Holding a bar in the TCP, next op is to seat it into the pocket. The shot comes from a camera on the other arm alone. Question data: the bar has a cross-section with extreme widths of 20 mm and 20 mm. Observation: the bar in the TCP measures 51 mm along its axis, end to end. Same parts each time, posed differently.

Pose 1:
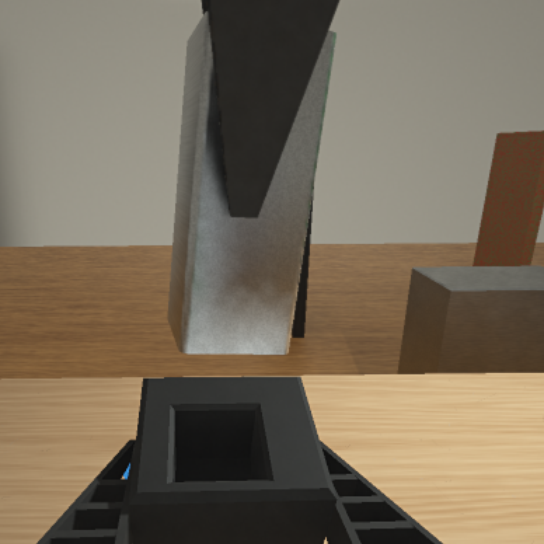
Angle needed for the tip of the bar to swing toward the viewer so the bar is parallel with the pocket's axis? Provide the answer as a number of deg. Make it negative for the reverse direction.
-18
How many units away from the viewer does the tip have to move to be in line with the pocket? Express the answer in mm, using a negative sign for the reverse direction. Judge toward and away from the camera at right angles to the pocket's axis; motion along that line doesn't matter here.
0.1
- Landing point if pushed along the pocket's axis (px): [217, 440]

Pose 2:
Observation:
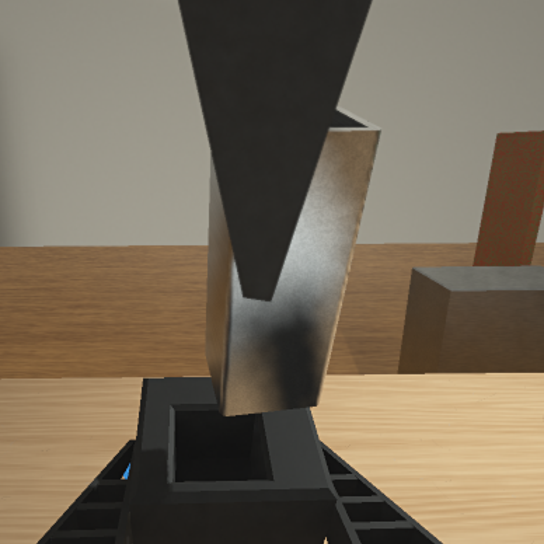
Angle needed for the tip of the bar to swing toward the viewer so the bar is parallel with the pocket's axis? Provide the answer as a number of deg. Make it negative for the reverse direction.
0
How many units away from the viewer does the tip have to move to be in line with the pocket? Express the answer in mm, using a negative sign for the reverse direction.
-1.0
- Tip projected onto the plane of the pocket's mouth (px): [251, 439]

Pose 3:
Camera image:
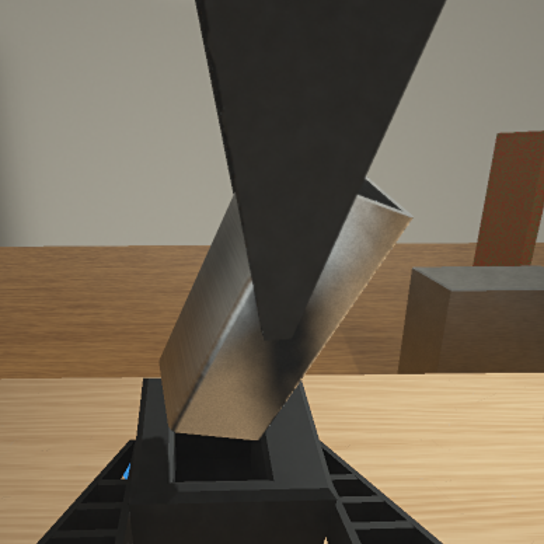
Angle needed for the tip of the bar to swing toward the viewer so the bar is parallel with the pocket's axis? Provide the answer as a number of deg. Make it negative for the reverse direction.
-2
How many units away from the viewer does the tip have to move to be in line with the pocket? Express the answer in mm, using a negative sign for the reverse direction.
2.0
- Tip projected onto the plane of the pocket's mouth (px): [206, 446]

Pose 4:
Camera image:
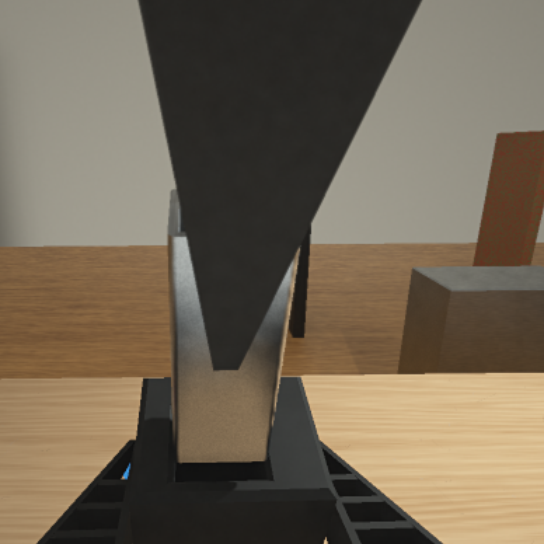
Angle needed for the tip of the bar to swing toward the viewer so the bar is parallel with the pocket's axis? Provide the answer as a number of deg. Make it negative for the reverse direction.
0
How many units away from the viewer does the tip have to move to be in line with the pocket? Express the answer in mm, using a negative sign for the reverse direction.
0.0
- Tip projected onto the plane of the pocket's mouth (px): [217, 439]

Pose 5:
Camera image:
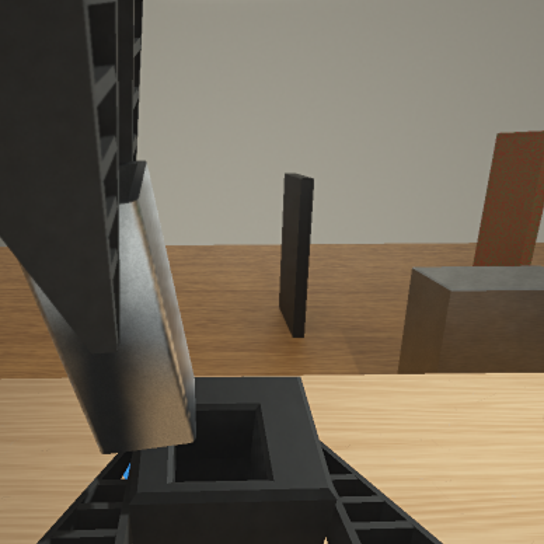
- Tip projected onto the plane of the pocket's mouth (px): [152, 439]

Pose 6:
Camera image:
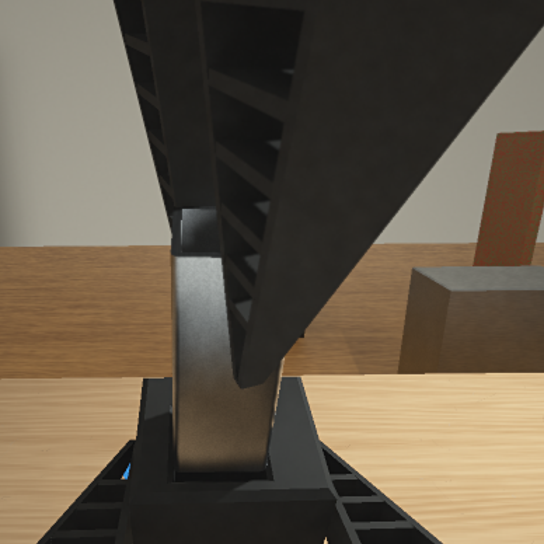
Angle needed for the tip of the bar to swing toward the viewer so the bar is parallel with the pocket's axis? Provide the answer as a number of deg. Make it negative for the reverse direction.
0
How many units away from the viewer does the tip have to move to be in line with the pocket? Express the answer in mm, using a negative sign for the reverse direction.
0.0
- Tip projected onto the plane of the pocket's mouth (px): [217, 439]

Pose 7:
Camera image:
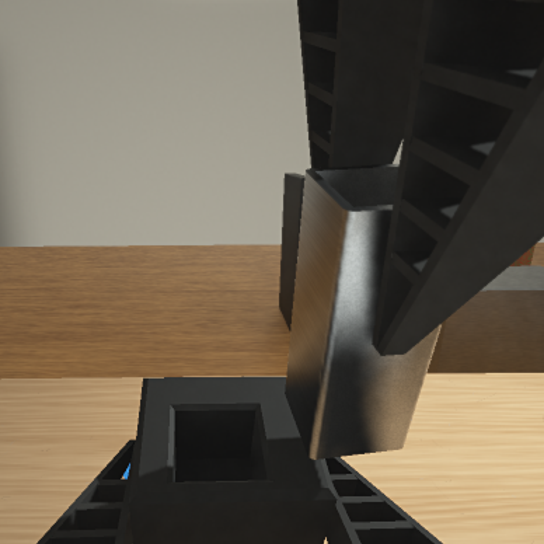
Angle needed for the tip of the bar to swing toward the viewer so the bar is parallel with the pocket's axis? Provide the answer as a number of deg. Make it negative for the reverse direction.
0
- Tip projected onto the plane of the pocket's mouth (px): [331, 449]

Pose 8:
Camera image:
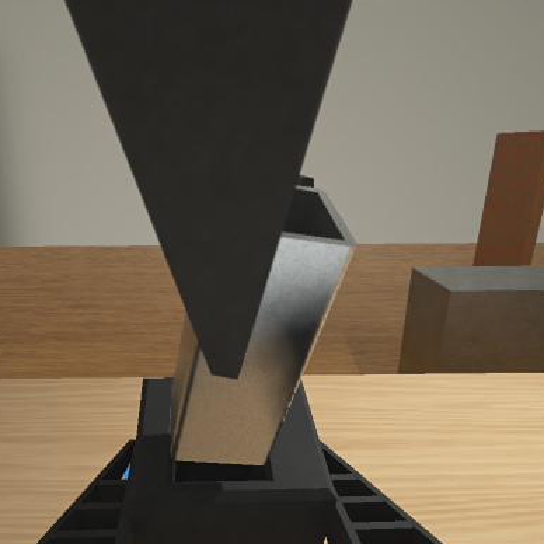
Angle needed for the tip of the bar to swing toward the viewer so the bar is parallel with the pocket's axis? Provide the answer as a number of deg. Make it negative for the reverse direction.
2
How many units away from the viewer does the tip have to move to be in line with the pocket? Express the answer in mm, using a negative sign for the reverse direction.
2.5
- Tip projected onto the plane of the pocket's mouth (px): [215, 448]
